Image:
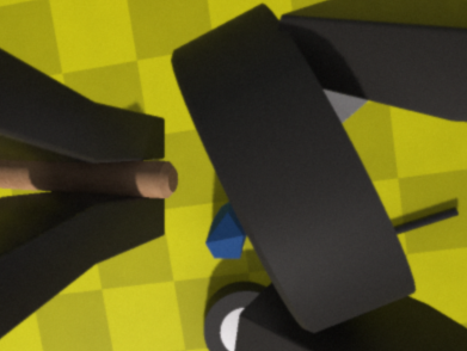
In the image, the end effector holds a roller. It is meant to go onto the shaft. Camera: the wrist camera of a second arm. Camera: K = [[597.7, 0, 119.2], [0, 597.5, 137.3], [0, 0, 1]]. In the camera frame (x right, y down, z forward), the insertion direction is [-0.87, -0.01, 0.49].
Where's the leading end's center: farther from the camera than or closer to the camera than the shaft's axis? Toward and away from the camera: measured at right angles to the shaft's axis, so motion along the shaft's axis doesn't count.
closer

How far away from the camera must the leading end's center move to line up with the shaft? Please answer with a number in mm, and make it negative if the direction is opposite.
10.9

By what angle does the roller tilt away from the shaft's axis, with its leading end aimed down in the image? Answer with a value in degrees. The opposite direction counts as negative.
28

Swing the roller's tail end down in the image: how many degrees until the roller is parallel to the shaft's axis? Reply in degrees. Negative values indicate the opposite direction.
28

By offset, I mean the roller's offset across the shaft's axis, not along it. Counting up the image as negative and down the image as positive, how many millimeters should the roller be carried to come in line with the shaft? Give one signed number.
-0.6 mm

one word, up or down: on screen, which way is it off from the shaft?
down

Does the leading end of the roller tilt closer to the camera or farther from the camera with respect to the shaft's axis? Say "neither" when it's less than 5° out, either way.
closer

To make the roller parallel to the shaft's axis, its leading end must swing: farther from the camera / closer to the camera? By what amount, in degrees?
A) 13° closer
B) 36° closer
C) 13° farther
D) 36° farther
C
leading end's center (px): (238, 186)
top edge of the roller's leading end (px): (174, 56)
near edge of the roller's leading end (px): (212, 167)
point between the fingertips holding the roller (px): (291, 178)
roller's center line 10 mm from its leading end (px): (301, 157)
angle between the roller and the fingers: 49°
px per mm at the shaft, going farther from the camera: 2.3
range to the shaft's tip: 10.7 cm
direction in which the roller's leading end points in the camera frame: [-0.87, 0.44, 0.21]
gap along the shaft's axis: 15.4 mm
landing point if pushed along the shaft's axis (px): (146, 182)
